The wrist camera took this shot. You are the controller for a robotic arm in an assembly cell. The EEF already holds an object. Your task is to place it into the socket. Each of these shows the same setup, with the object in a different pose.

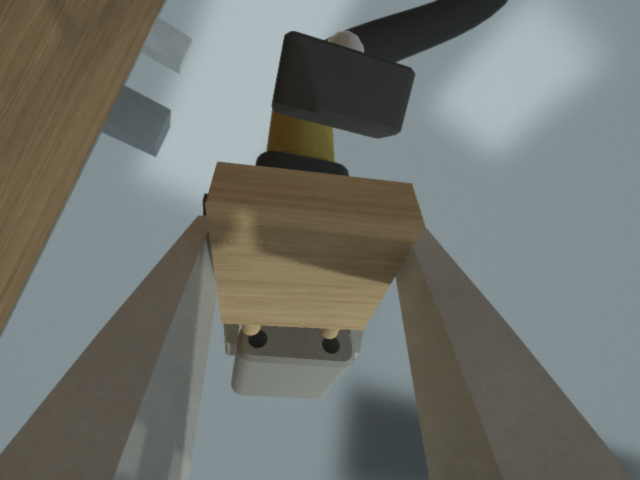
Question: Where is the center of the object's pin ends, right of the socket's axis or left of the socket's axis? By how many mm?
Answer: left, 3.6 mm
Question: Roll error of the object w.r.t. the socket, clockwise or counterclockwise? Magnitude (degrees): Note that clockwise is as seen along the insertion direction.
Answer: 0.0°
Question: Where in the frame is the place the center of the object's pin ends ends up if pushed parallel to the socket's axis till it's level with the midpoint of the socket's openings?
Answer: [287, 337]

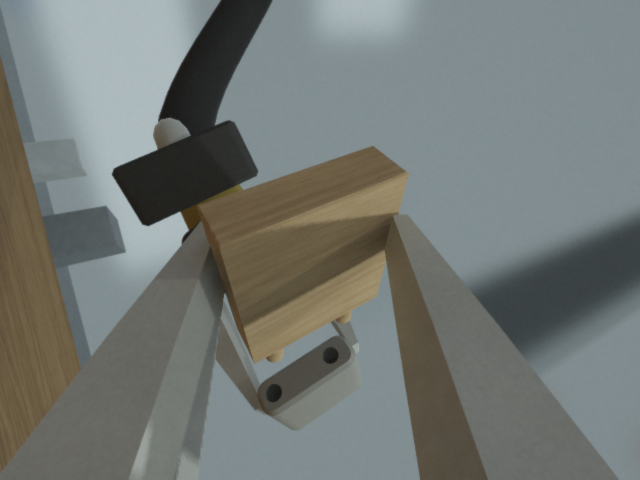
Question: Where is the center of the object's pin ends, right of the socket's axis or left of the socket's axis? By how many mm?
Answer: right, 9.2 mm
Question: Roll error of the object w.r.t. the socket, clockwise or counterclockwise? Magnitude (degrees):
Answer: counterclockwise, 1.5°
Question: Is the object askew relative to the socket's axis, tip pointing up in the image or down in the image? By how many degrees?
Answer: down, 5.9°
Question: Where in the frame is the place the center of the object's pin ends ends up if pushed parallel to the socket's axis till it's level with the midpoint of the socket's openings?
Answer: [322, 360]

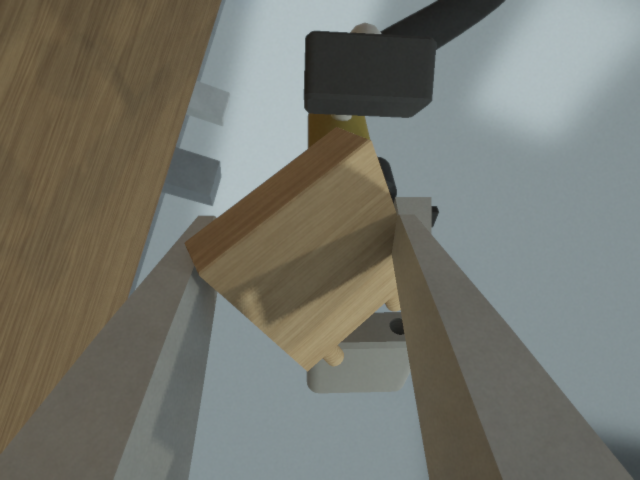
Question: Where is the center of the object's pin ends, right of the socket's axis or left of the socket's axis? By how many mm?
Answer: right, 1.8 mm
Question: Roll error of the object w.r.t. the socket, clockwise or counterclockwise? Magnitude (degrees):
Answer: counterclockwise, 31.7°
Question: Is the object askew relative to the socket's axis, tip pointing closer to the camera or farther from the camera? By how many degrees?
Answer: farther, 8.4°
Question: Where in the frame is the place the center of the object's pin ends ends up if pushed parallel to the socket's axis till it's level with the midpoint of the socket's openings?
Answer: [363, 340]
